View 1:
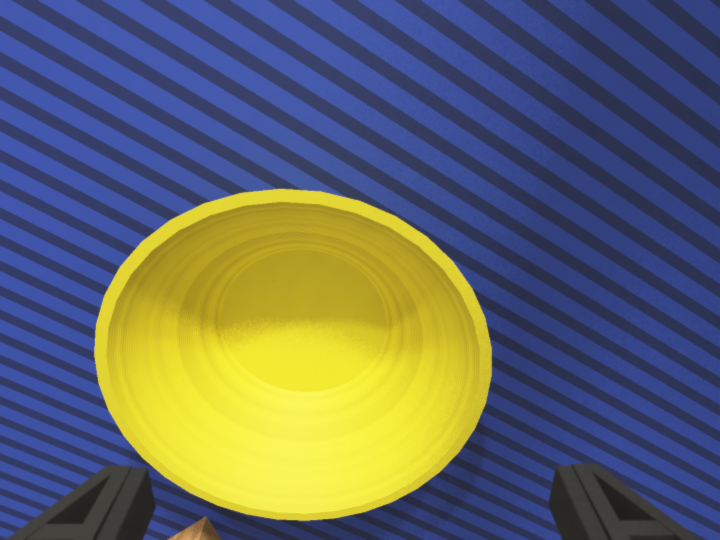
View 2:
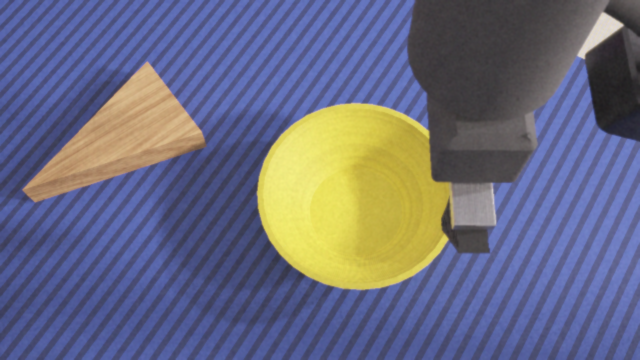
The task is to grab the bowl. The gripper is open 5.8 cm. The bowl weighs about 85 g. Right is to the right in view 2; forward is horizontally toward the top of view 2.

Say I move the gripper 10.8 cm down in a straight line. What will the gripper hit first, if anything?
The bowl
